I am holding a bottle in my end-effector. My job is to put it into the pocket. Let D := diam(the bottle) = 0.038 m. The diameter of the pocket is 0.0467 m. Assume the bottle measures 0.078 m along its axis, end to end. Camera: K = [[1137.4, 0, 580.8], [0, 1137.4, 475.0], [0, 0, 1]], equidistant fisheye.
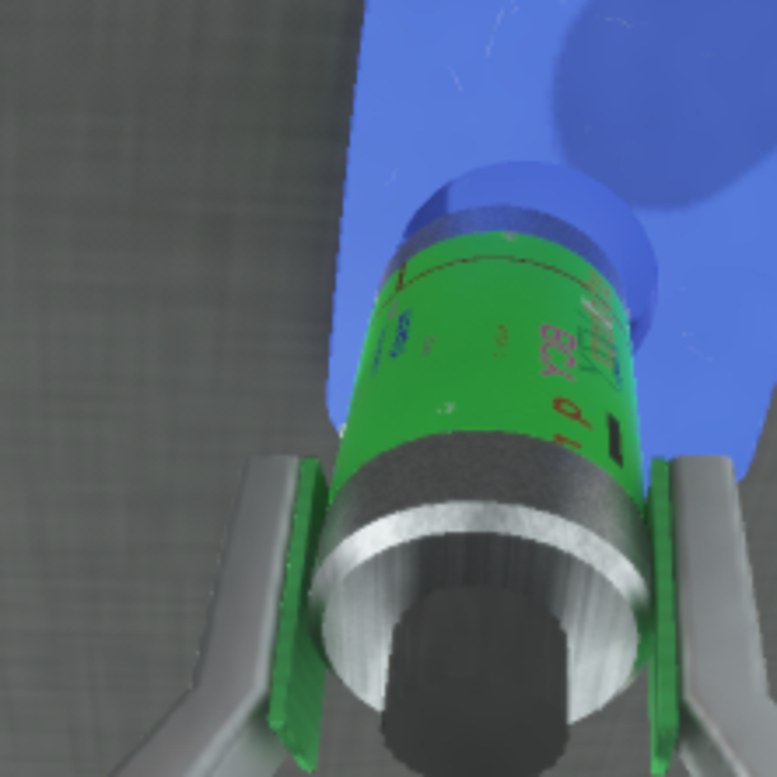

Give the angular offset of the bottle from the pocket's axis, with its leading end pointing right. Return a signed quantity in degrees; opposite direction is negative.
-2
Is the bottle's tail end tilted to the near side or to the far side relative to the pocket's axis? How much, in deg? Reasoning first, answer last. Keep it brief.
If it were straight, the bottle would be seen about 25° from end-on
It's seen about 32° from end-on
Its tail end leans 32 - 25 = 7° to the far side, so its leading end points to the near side
Answer: 7 deg to the far side
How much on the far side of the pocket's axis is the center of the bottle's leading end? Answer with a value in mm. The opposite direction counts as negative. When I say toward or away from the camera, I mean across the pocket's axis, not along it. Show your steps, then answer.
Leading end at [501, 310], pocket at [525, 288]
Gap along the axis ≈ 25.4 mm
Pushed straight in, it lands at [510, 248]
Its miss has a component of 37.5 px to the near side
Scale that way ≈ 5.31 px/mm
Offset = 37.5 / 5.31 = 7.1 mm
Answer: -7.1
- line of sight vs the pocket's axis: 24 deg
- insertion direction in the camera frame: [0.00, -0.55, 0.84]
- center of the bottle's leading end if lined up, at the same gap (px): [517, 354]
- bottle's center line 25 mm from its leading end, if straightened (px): [489, 390]
